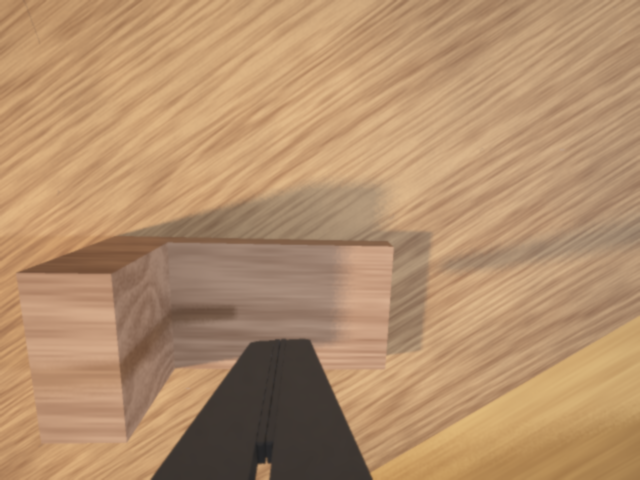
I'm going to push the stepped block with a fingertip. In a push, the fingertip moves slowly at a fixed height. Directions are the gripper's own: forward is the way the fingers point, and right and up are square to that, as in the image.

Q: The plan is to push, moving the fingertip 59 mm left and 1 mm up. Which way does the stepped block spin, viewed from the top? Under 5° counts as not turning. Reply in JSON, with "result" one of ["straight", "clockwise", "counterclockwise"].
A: {"result": "straight"}

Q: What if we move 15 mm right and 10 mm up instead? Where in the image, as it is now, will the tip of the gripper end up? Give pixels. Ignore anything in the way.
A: (330, 313)

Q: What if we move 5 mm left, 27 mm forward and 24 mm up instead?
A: (268, 248)

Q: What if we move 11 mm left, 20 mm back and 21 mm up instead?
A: (222, 307)

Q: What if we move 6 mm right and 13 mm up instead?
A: (298, 302)

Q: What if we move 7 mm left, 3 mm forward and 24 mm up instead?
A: (253, 267)

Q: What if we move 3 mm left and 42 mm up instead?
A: (262, 203)
